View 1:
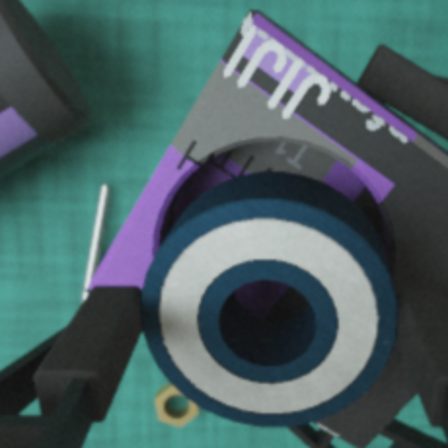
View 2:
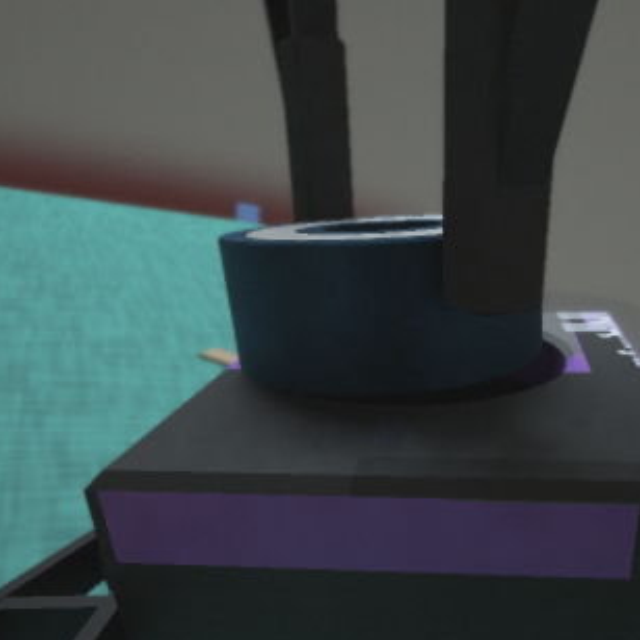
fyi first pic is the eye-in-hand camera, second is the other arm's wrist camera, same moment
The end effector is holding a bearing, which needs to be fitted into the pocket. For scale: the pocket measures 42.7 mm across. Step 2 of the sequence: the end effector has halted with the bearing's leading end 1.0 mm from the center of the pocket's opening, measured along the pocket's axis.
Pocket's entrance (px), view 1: (273, 261)
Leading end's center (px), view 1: (274, 283)
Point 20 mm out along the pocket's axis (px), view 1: (269, 308)
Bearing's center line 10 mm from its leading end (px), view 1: (270, 307)
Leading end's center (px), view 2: (392, 348)
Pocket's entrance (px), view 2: (417, 350)
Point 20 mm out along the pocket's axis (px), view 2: (412, 201)
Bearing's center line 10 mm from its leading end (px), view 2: (387, 275)
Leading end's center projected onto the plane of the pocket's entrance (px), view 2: (392, 355)
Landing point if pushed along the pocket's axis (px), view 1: (274, 281)
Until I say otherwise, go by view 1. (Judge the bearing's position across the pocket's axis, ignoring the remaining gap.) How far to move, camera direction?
4.0 mm toward the camera.
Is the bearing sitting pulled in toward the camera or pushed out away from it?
Pushed out away from the camera, 4.0 mm.
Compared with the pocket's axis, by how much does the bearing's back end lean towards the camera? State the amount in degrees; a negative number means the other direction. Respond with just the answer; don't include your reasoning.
-1
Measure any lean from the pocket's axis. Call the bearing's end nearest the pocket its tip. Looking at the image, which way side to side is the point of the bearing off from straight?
Right
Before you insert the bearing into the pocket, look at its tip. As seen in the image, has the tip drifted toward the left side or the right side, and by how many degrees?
The right side, 2 degrees
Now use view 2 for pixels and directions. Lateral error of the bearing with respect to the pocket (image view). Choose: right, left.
Left
